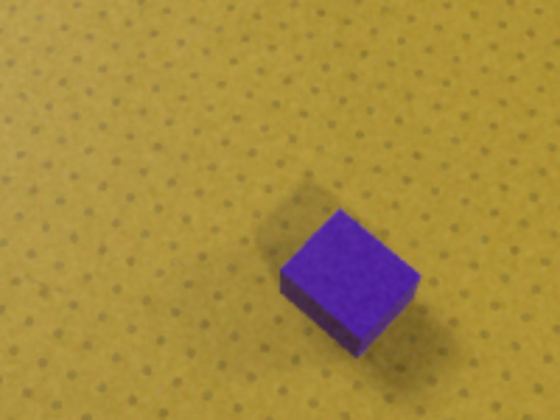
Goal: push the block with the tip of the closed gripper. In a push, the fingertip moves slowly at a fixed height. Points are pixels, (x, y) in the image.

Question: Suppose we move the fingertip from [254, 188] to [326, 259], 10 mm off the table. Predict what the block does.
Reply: It slides along with almost no turn.
